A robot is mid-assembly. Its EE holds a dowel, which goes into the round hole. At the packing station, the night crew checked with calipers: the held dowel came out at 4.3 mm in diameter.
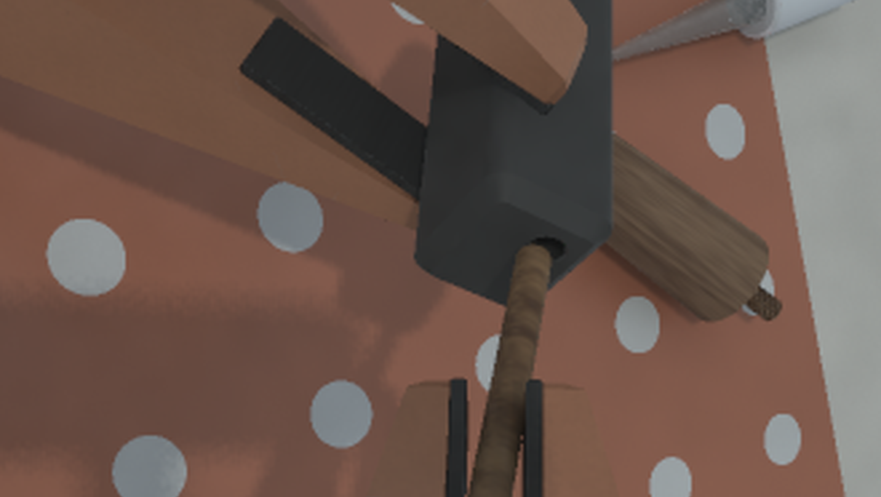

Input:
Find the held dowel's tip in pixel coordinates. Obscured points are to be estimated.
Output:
x=533, y=259
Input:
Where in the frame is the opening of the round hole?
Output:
x=546, y=250
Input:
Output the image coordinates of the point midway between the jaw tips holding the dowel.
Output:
x=496, y=401
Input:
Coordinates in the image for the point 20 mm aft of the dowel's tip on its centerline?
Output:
x=513, y=369
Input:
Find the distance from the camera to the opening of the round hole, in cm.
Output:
14.3 cm
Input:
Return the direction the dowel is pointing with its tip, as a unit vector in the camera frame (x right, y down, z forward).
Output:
[0.12, -0.71, 0.69]
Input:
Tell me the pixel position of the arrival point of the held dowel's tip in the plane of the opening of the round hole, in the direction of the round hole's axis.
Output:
x=534, y=249
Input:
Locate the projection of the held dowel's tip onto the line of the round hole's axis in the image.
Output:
x=546, y=260
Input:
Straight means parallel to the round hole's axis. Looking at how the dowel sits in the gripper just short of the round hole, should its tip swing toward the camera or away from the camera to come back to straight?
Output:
Its tip should swing 15° toward the camera.
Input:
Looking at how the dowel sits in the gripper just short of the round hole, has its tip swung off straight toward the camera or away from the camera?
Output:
Its tip has swung 15° away from the camera.
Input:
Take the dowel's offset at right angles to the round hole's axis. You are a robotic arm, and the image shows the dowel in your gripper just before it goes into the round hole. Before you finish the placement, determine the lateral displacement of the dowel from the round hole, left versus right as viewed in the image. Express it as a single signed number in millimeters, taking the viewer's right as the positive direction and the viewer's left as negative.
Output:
-1.5 mm
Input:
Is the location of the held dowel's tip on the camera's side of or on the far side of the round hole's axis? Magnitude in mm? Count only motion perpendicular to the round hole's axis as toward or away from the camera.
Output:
0.1 mm to the camera's side
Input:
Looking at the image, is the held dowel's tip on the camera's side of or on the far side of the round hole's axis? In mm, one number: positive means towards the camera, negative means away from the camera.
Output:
0.1
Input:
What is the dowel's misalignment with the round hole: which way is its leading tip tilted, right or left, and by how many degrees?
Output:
Right, 5 degrees
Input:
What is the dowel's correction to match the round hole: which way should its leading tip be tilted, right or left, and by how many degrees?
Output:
Left, 5 degrees
